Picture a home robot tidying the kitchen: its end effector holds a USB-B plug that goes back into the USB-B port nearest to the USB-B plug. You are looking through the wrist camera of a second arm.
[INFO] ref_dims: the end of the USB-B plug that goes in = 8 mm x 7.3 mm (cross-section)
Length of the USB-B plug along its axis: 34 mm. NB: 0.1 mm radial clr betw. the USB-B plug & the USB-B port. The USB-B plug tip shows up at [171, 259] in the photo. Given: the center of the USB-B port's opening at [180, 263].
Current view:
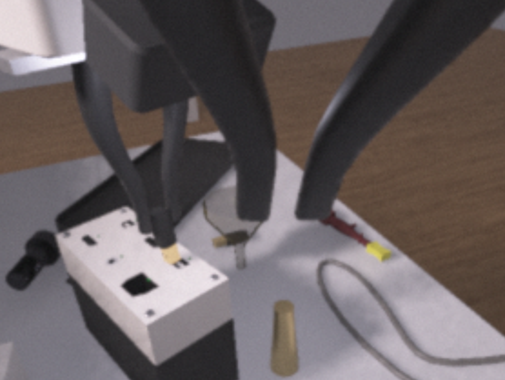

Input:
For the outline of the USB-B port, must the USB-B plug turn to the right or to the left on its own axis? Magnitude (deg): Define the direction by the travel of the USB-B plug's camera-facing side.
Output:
Unclear from this view: probably between 33° left and 20° right. I'd look again from closer, or from another side.
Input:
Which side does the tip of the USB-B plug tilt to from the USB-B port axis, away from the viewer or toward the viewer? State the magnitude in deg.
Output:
away, 1°
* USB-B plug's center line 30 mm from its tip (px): [158, 216]
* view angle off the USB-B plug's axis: 54°
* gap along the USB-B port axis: 2.1 mm
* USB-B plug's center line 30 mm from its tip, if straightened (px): [163, 215]
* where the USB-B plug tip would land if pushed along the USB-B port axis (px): [172, 262]
